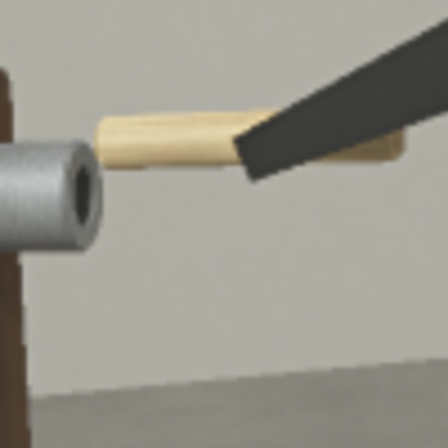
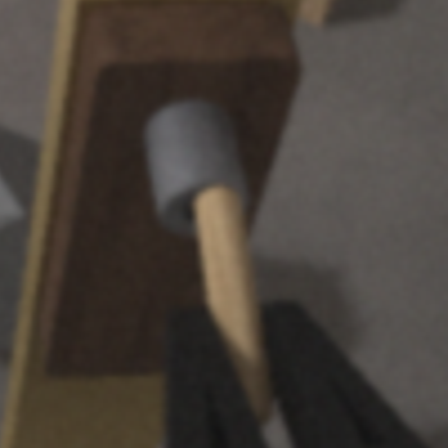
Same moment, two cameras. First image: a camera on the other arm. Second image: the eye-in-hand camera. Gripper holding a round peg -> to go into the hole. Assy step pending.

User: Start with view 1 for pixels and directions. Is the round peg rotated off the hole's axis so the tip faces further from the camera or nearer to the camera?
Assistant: Further

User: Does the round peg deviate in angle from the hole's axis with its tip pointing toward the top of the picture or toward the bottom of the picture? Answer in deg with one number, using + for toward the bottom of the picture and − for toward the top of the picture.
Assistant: 0

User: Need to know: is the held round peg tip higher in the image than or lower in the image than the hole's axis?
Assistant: Higher
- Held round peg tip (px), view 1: (101, 143)
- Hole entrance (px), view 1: (85, 195)
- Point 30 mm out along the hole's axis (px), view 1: (392, 186)
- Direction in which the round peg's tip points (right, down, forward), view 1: [-0.95, 0.07, 0.31]
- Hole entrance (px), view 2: (204, 210)
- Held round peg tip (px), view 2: (216, 196)
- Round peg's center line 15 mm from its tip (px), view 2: (233, 305)
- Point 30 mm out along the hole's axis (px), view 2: (247, 433)
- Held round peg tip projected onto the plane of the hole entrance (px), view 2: (214, 184)
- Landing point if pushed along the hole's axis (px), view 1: (83, 144)

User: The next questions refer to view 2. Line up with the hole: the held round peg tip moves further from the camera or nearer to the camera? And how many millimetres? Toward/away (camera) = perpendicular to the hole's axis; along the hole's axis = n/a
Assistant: 5 mm further

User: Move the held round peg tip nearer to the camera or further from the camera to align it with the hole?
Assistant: Further
